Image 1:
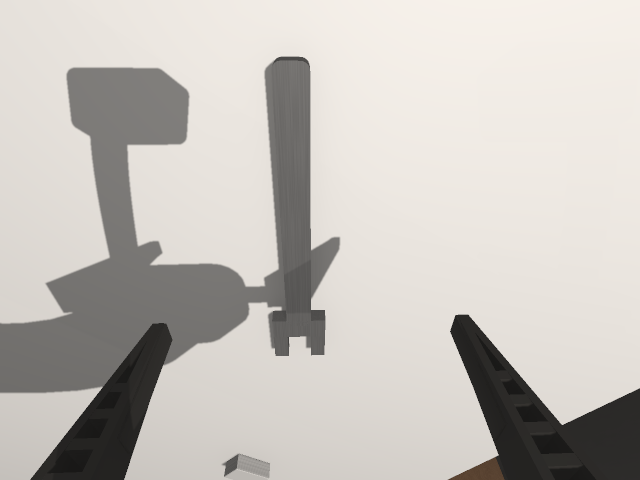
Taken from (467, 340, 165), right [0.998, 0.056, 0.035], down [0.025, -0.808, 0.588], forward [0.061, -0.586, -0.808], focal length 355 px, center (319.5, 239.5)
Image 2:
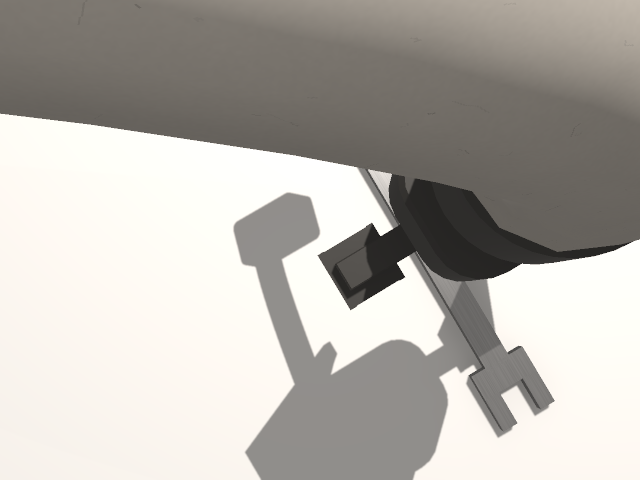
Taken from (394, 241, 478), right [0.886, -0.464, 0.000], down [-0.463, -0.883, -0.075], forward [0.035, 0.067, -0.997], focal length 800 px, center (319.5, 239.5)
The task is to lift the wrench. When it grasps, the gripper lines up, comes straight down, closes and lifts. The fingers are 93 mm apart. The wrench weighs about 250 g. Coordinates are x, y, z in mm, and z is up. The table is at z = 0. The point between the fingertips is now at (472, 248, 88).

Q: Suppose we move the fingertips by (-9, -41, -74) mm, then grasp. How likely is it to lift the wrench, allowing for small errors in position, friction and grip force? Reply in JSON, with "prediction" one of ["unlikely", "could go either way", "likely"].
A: {"prediction": "unlikely"}

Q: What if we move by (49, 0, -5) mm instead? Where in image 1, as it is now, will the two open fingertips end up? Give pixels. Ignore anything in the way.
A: (318, 320) and (582, 312)
